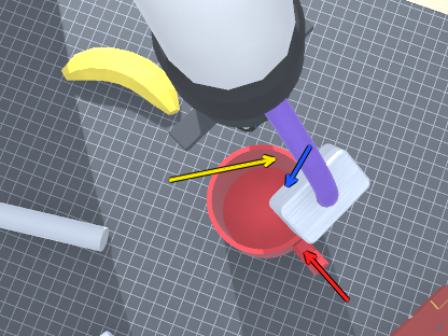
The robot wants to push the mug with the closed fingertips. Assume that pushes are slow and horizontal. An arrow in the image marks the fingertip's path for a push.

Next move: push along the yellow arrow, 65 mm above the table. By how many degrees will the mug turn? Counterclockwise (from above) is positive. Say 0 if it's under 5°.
-38
